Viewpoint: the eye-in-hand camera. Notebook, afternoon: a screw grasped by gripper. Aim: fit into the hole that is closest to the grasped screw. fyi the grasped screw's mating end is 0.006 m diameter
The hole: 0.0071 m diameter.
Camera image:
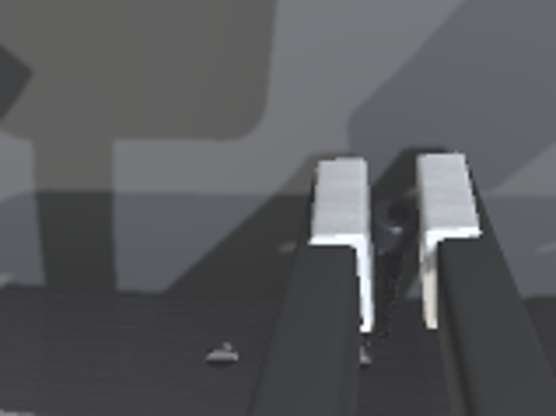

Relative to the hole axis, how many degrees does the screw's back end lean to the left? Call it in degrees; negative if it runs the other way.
-6
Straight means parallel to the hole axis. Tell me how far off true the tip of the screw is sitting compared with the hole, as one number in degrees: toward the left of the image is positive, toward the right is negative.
6°
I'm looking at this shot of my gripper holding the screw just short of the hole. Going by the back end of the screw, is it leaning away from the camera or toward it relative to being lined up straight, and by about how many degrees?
Toward the camera, 3°
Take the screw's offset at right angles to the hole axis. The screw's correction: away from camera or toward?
Toward the camera.
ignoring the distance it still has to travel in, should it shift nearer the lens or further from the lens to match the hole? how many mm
nearer the lens, 6 mm
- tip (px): [373, 335]
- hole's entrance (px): [354, 358]
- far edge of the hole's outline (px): [355, 346]
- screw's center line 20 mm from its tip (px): [386, 267]
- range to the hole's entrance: 15.9 cm
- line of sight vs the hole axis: 42°
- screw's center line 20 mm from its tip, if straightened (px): [375, 263]
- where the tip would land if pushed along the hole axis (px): [373, 336]
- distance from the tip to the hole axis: 7 mm
